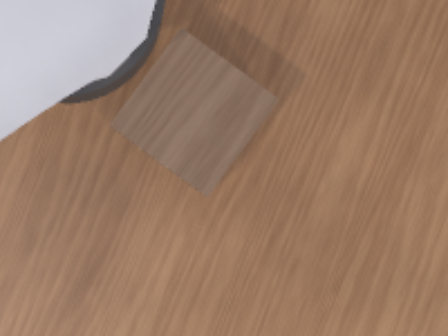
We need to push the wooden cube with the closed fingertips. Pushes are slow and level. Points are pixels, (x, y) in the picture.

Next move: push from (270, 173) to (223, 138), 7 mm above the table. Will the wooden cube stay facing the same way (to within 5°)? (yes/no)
yes
